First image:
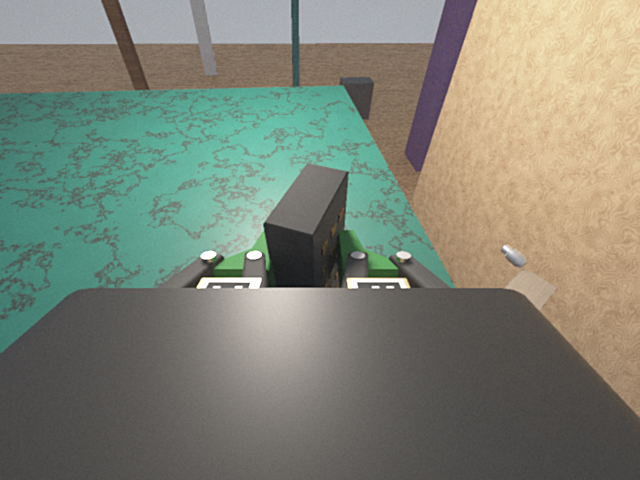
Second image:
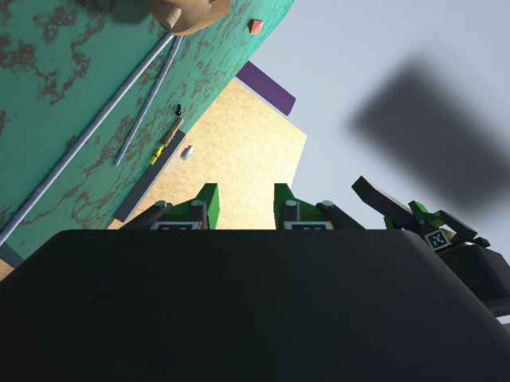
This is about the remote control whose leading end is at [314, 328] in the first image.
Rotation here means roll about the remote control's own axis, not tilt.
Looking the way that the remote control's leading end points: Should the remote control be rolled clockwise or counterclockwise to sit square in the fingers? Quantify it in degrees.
Counterclockwise, 20 degrees
